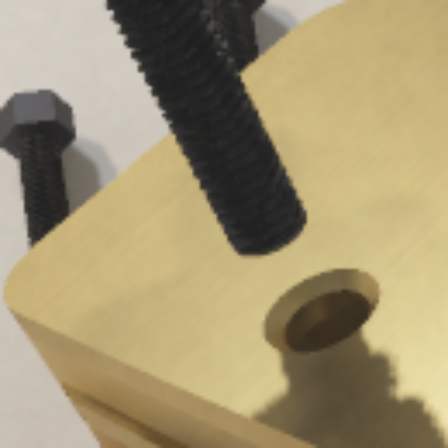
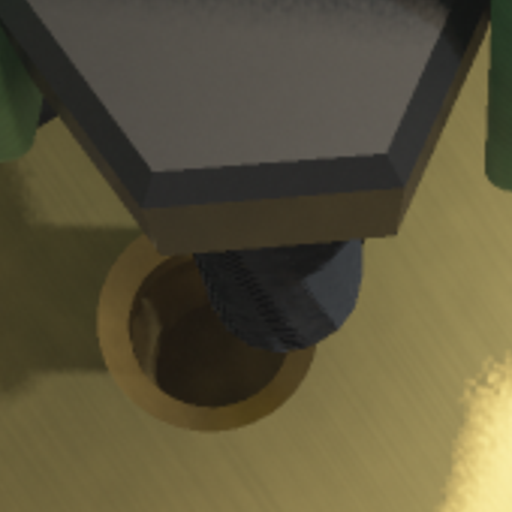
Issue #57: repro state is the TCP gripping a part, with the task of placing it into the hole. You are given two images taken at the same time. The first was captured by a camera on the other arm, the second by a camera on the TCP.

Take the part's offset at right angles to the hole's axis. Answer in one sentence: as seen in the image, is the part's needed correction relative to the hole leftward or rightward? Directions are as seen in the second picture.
Its needed correction is leftward.

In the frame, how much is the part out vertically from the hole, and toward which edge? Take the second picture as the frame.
1.6 mm, toward the top edge
